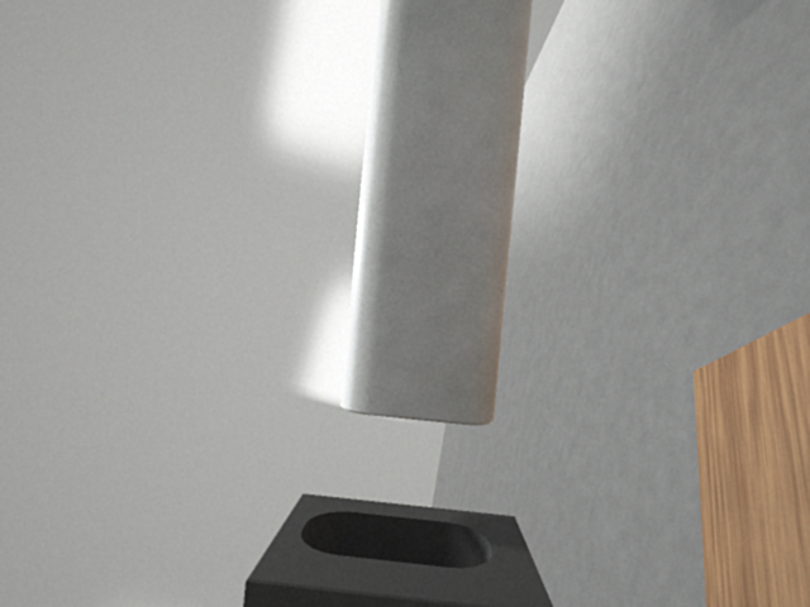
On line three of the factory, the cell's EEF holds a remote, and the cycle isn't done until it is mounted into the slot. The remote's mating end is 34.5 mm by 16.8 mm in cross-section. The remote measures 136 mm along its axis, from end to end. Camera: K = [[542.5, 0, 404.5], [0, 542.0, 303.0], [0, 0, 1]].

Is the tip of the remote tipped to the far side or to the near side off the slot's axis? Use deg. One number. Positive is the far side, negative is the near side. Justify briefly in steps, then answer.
Tip at (417, 412)
50 mm back along its center line: (437, 194)
If it were straight, that would be at (437, 194)
The difference has a component of 0.0 px to the far side
At about 0.9 px/mm, that's 0.0 / 0.9 = 0.0 mm
Its tail end leans asin(0.0 / 50) = 0° that way
Answer: 0
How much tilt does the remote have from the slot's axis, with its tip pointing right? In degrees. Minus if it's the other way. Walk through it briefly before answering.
Tip at (417, 412)
50 mm back along its center line: (437, 194)
If it were straight, that would be at (437, 194)
The difference has a component of 0.1 px left
At about 4.39 px/mm, that's 0.1 / 4.39 = 0.0 mm
Its tail end leans asin(0.0 / 50) = 0° that way
Answer: 0
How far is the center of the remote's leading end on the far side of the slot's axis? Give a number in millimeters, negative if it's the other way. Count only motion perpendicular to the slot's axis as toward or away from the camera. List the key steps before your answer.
Tip at (417, 412), slot at (396, 537)
Gap along the axis ≈ 24.5 mm
Pushed straight in, it lands at (407, 519)
Its miss has a component of 18.5 px to the far side
Scale that way ≈ 1.88 px/mm
Offset = 18.5 / 1.88 = 9.8 mm
Answer: 9.8
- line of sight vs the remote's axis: 79 degrees
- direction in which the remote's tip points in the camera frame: [-0.09, 1.00, 0.00]
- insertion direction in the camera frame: [-0.09, 1.00, 0.00]
